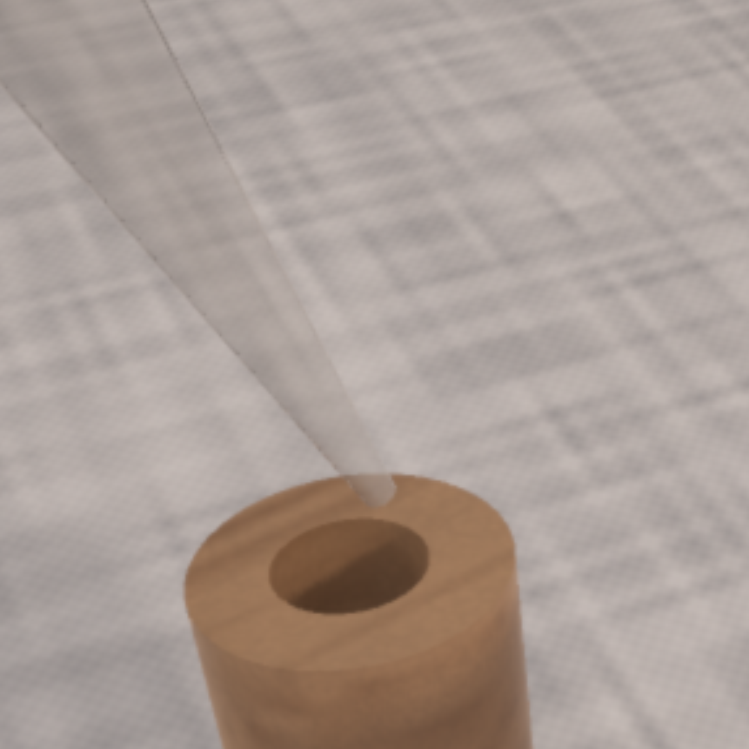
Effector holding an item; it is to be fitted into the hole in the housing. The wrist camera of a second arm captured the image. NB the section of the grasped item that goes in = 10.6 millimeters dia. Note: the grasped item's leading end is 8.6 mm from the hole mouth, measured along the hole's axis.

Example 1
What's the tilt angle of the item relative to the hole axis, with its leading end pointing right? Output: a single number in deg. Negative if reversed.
20
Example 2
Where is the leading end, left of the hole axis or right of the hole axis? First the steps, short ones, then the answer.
Leading end at (380, 494), hole at (349, 564)
Gap along the axis ≈ 8.6 mm
Pushed straight in, it lands at (397, 604)
Its miss has a component of 41.0 px right
Scale that way ≈ 14.92 px/mm
Offset = 41.0 / 14.92 = 2.7 mm
So: Right
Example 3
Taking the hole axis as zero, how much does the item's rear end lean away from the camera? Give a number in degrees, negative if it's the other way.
-7
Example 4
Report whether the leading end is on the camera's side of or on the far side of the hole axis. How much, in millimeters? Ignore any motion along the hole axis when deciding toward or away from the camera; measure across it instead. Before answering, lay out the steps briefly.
Leading end at (380, 494), hole at (349, 564)
Gap along the axis ≈ 8.6 mm
Pushed straight in, it lands at (397, 604)
Its miss has a component of 47.1 px towards the camera
Scale that way ≈ 8.71 px/mm
Offset = 47.1 / 8.71 = 5.4 mm
So: 5.4 mm to the camera's side
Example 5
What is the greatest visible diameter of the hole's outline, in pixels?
163
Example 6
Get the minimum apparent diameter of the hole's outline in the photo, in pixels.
93
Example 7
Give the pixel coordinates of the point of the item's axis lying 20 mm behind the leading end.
(210, 243)
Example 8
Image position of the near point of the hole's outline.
(356, 612)
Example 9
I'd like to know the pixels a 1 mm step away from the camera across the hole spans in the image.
8.4
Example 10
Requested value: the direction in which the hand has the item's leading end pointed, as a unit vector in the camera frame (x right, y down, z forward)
[0.42, 0.56, 0.71]
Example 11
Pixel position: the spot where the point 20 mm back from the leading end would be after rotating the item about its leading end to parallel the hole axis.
(332, 182)
